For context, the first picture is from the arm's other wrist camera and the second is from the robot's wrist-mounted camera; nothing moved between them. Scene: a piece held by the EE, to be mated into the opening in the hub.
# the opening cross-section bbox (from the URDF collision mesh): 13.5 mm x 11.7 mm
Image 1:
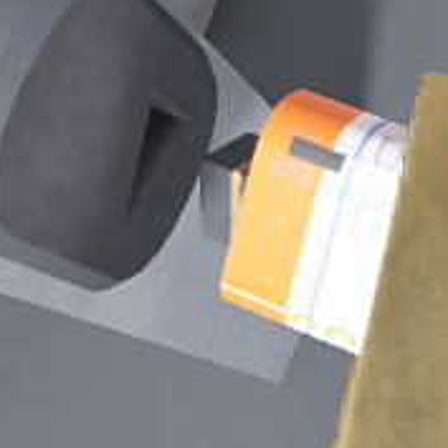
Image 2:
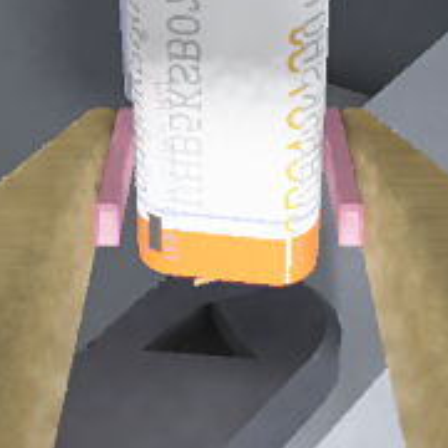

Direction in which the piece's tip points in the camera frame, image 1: [-0.92, -0.29, 0.27]
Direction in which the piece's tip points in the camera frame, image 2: [0.00, 0.83, 0.56]
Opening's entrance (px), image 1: x=158, y=145
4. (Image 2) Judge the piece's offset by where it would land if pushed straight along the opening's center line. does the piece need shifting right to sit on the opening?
no
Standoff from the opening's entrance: 4.7 mm
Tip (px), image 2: x=229, y=279
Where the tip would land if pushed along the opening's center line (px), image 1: x=173, y=157
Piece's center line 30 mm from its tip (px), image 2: x=229, y=66
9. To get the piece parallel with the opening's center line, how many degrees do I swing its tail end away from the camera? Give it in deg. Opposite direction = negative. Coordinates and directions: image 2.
0
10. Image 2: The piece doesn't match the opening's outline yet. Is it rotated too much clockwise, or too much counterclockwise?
It's rotated too much counterclockwise.
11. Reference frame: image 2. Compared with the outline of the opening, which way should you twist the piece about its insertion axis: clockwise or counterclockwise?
Twist it clockwise.
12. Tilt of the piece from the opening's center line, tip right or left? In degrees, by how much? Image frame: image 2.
0°
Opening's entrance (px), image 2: x=203, y=331
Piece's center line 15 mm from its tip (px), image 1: x=358, y=230
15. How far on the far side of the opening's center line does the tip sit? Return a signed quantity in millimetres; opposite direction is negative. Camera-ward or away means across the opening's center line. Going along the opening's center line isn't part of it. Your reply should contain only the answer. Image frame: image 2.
3.8
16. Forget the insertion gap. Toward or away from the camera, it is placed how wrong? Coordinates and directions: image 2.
Too far away from the camera
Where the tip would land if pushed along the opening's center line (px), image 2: x=229, y=308
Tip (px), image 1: x=215, y=174
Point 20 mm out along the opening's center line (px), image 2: x=202, y=197
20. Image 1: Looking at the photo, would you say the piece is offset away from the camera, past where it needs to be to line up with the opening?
Yes
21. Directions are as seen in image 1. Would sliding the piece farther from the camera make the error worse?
Yes
